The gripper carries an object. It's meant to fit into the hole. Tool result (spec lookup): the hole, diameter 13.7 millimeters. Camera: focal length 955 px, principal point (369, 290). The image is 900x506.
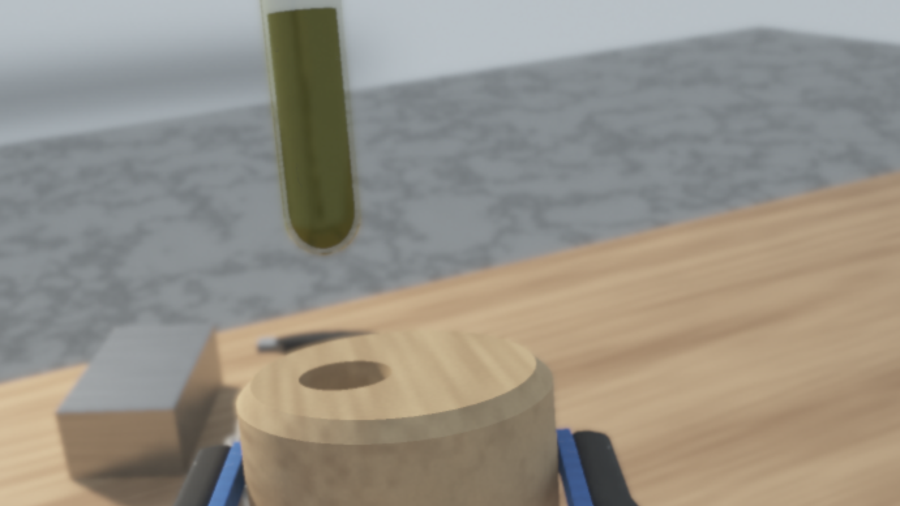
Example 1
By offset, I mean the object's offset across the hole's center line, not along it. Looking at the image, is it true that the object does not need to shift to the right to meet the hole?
No
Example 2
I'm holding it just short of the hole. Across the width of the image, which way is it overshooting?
To the left.
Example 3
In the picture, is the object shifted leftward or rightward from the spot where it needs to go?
It's shifted leftward.
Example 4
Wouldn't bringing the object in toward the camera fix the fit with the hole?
No
